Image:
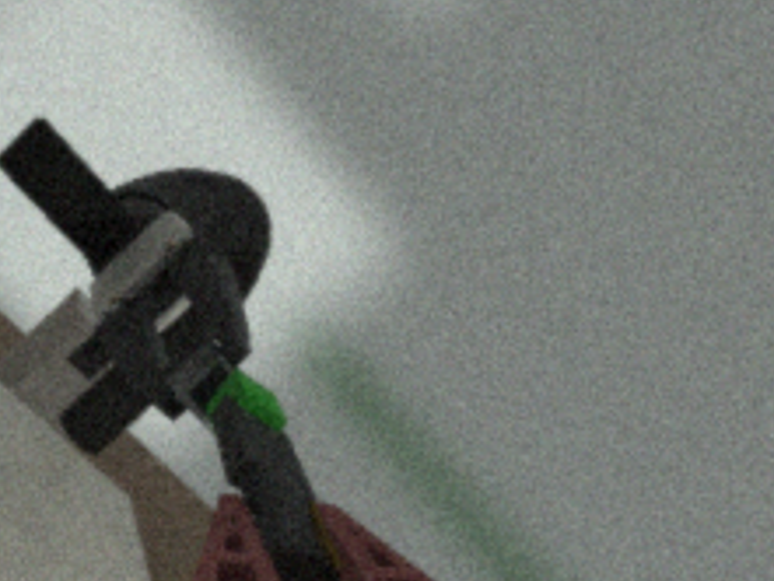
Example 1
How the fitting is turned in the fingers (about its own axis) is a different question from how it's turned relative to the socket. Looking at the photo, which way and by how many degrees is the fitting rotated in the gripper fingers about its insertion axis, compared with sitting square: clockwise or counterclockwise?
clockwise, 28°
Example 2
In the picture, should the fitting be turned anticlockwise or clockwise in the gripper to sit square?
anticlockwise
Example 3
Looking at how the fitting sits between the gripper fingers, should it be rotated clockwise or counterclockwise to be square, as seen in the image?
Counterclockwise
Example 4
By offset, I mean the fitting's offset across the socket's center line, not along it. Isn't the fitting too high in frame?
Yes
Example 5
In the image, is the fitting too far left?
No
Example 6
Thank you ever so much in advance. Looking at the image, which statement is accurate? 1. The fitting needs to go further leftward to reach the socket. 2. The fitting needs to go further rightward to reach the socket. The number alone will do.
1
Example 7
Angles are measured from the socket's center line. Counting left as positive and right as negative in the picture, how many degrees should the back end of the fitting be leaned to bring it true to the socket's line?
-7°
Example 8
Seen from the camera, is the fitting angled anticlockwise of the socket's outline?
Yes
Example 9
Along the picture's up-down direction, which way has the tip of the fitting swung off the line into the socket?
Upward
